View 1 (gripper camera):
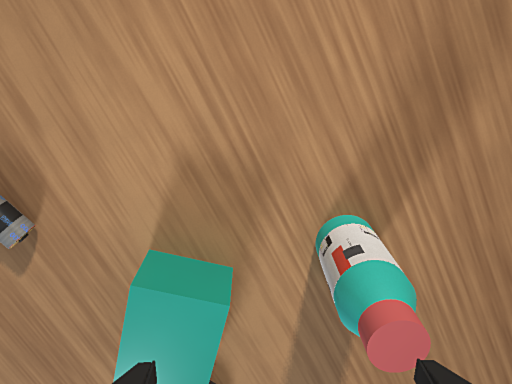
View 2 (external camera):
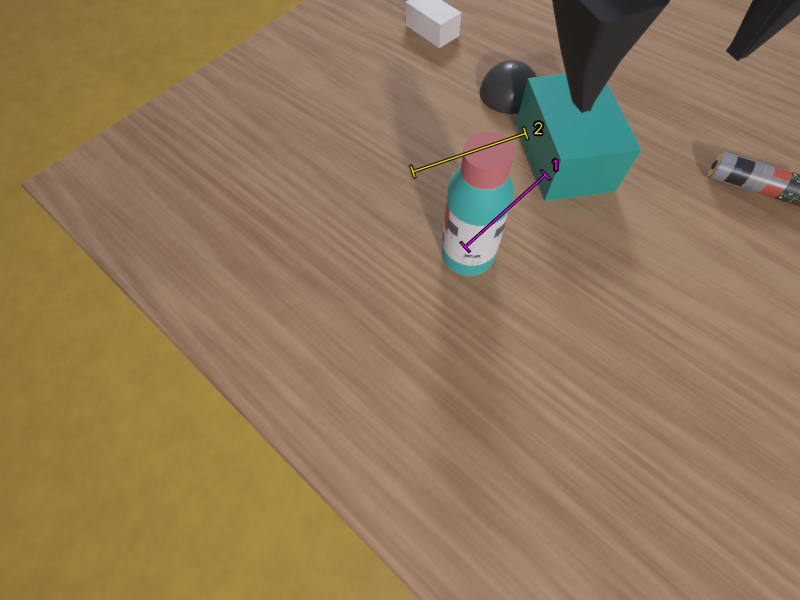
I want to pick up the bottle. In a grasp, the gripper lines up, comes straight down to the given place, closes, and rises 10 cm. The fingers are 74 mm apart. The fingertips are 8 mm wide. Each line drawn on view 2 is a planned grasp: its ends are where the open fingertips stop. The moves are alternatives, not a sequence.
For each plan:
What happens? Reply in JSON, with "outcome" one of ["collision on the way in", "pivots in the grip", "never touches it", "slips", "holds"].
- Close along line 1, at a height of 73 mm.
{"outcome": "slips"}
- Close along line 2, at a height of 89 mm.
{"outcome": "slips"}
